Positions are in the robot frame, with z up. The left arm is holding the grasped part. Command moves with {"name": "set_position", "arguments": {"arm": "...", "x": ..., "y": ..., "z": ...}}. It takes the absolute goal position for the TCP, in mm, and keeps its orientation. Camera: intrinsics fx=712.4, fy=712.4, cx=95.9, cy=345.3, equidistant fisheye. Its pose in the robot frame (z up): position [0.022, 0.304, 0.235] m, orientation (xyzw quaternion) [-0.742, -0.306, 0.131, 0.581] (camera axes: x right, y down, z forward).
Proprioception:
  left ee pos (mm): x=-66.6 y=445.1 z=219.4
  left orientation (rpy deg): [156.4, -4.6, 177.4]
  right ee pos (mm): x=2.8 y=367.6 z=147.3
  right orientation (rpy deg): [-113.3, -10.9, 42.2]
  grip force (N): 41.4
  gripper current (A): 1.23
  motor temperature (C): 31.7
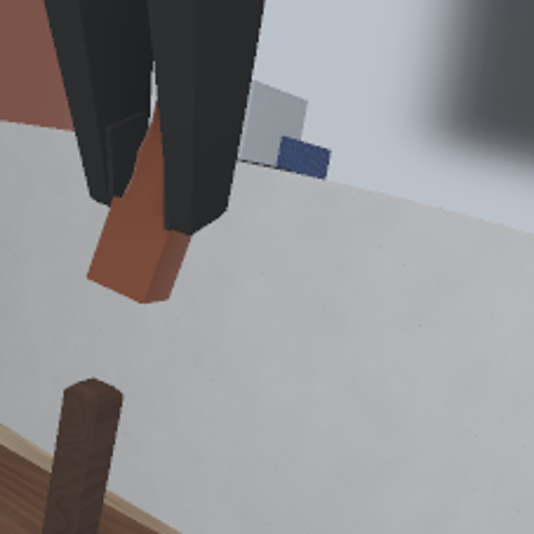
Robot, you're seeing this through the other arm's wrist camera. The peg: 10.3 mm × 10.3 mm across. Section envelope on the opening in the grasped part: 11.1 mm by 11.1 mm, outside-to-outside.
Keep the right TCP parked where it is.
{"name": "set_position", "arguments": {"arm": "right", "x": 2.8, "y": 367.6, "z": 147.3}}
